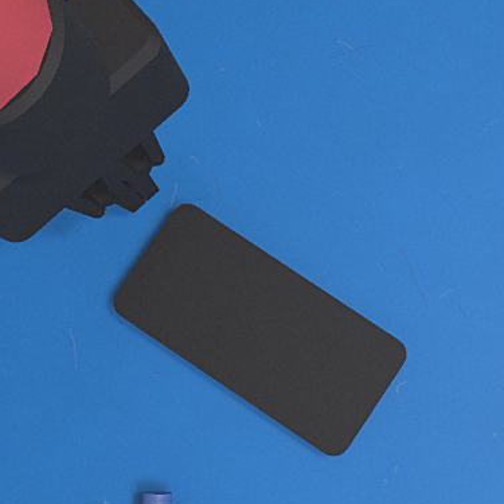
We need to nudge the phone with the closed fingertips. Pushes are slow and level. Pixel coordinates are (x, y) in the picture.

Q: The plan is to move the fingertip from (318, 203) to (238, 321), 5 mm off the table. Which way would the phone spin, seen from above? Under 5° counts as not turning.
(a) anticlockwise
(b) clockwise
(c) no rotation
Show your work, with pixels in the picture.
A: In the picture, it goes mostly down.
The center of mass is at (260, 328).
The push's line passes left of the center of mass.
Pushing down, left of the center of mass, turns it counterclockwise.
Answer: a
